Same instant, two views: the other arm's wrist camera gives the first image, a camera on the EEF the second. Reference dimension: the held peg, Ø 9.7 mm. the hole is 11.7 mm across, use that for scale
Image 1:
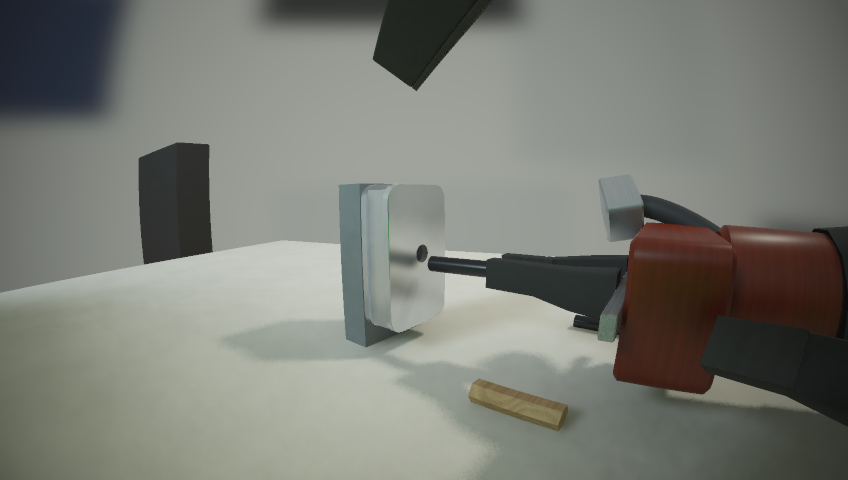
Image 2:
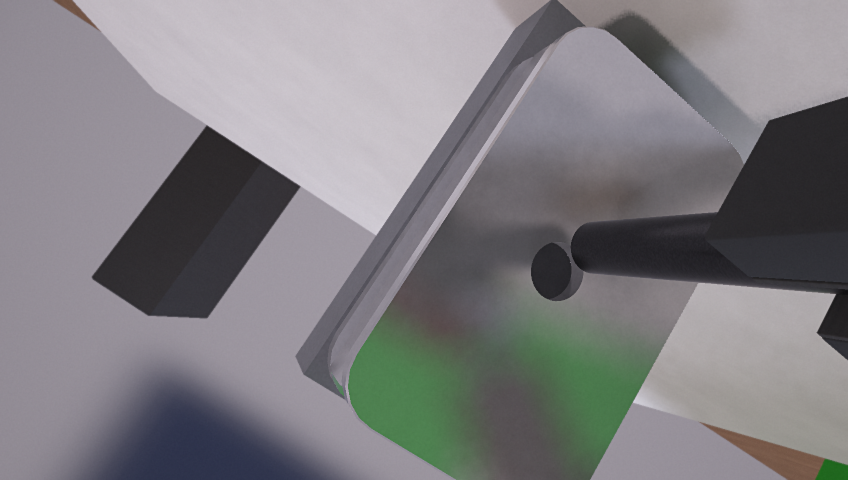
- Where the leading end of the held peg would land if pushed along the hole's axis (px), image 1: [422, 262]
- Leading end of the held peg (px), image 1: [432, 263]
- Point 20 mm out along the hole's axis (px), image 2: [622, 277]
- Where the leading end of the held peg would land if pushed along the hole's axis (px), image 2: [570, 247]
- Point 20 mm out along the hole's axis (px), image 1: [447, 256]
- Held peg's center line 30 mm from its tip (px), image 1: [474, 267]
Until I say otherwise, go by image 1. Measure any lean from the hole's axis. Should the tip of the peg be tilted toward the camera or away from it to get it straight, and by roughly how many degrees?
Away from the camera, 2°
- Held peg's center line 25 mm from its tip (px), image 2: [691, 248]
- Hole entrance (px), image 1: [422, 253]
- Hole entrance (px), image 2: [557, 271]
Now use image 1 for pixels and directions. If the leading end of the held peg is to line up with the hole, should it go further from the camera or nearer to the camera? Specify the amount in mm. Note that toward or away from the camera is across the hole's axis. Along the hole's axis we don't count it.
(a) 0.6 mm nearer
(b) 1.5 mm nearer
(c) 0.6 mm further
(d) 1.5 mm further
b
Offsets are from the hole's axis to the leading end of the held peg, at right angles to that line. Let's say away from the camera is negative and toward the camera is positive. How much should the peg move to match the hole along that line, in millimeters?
+1.5 mm
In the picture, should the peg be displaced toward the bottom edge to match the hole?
No
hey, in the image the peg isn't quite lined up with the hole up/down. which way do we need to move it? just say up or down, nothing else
up
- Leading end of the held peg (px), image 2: [594, 247]
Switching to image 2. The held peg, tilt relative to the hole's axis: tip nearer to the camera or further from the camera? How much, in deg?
Further, 2°
